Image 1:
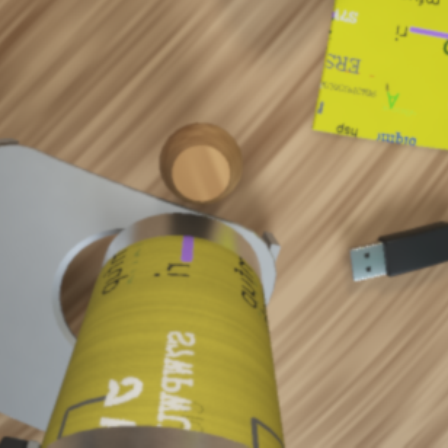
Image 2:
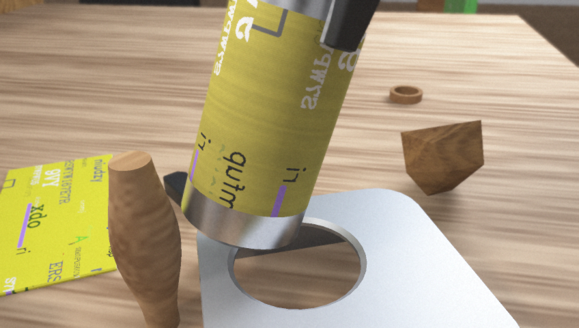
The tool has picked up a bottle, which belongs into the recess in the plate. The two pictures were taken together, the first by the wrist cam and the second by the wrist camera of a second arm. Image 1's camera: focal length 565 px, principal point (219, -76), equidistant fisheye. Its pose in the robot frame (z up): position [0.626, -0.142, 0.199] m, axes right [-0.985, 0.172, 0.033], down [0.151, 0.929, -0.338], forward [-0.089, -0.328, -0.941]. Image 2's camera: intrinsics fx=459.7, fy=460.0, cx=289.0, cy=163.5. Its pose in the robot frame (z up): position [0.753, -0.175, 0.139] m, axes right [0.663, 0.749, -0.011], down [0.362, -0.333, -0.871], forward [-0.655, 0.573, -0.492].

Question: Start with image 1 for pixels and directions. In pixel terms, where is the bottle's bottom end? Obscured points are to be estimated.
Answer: (182, 274)

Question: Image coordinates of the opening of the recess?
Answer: (133, 305)

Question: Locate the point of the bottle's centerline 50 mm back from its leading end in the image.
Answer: (170, 401)

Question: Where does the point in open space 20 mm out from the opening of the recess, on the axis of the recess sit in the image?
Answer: (125, 327)

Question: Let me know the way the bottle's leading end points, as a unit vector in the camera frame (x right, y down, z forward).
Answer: [-0.01, 0.01, 1.00]

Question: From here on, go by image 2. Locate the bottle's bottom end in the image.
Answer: (239, 219)

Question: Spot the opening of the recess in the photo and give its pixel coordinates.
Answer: (296, 257)

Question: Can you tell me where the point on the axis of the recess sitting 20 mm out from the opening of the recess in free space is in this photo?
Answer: (296, 213)

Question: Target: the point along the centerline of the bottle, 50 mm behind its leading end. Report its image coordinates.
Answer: (277, 88)

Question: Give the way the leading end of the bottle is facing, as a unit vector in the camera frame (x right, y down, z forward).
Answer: [-0.29, 0.90, 0.33]

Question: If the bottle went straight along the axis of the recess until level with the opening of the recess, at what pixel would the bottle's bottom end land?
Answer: (242, 248)

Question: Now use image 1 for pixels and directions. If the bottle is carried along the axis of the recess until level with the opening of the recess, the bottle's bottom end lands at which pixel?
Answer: (183, 262)

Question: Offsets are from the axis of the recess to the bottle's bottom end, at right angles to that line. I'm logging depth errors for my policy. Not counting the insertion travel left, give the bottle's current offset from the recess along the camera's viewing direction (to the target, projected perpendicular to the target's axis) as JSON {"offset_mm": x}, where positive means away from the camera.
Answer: {"offset_mm": -18.1}

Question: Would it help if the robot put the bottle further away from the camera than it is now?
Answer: Yes

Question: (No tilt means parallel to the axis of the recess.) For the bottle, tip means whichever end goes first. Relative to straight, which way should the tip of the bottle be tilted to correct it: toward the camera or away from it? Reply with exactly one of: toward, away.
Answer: away

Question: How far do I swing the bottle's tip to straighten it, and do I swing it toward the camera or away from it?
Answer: 19°, away from the camera

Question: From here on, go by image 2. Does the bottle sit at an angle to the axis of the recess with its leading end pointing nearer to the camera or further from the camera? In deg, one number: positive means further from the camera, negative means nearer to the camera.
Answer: -8
